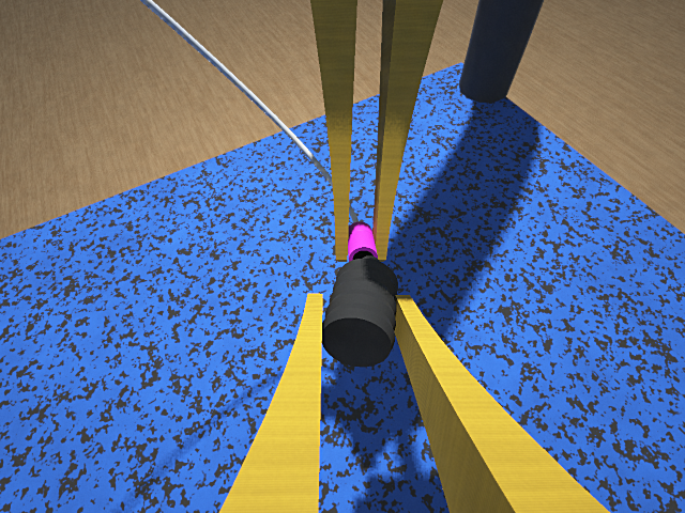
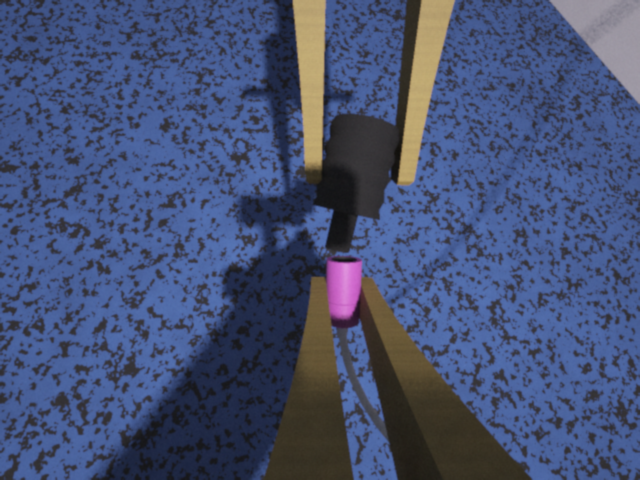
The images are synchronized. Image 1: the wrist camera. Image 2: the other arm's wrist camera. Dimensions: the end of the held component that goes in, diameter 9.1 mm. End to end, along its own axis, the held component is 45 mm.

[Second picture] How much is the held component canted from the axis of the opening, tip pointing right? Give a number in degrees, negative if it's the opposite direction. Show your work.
Tip at [337, 249]
30 mm back along its center line: [356, 167]
If it were straight, that would be at [339, 165]
The difference has a component of 17.2 px right
At about 2.86 px/mm, that's 17.2 / 2.86 = 6.0 mm
Its rear end leans asin(6.0 / 30) = 12° that way, so its tip points left
So: -12
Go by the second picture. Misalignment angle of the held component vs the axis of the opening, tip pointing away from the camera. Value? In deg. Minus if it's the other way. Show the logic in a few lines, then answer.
If it were straight, the held component would be seen about 79° from end-on
It's seen about 82° from end-on
Its rear end leans 82 - 79 = 3° away from the camera, so its tip points toward the camera
So: -3
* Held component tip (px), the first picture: [370, 264]
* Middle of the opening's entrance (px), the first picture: [363, 259]
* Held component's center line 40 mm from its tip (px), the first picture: [357, 332]
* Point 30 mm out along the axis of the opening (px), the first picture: [370, 305]
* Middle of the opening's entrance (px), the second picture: [344, 259]
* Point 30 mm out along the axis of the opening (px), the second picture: [346, 175]
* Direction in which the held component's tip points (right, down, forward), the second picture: [-0.22, 0.97, 0.12]
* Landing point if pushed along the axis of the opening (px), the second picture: [336, 259]
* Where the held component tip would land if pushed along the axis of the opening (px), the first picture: [369, 259]
